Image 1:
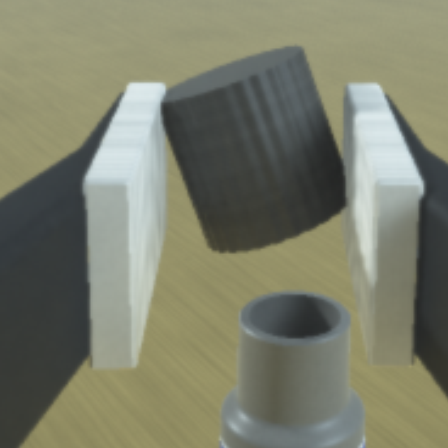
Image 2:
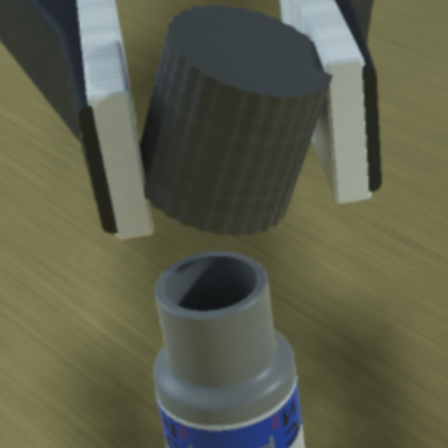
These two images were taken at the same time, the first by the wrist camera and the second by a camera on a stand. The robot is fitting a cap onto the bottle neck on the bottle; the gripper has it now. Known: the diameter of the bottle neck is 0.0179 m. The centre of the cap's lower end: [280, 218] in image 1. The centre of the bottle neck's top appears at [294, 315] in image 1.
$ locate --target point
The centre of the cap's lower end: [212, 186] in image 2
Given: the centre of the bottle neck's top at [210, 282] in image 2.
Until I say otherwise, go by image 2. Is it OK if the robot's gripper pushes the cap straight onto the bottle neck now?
Not yet. Swing the cap's top 20 degrees left and 5 degrees farther from the camera, pivoting on its leading end. Shift the cap 2.4 mm left and 1.1 mm closer to the camera. Then push it straight on.
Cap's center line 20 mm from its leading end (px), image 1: [237, 97]
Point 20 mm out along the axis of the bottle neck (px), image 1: [296, 196]
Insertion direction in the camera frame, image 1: [-0.02, 0.97, 0.24]
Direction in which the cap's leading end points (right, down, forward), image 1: [0.33, 0.93, 0.14]
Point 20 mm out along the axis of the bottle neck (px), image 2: [194, 174]
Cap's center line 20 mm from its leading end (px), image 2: [245, 73]
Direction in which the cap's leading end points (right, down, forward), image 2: [-0.31, 0.73, 0.60]
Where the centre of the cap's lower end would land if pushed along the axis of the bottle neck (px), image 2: [225, 276]
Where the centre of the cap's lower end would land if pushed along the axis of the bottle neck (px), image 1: [279, 318]
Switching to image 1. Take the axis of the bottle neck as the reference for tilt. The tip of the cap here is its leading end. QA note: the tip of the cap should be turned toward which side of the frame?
Left
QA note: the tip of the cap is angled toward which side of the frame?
Right
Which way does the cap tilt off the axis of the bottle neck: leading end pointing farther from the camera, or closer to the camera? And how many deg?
Closer, 5 degrees
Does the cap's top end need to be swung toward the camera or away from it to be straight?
The top end needs to be swung toward the camera.
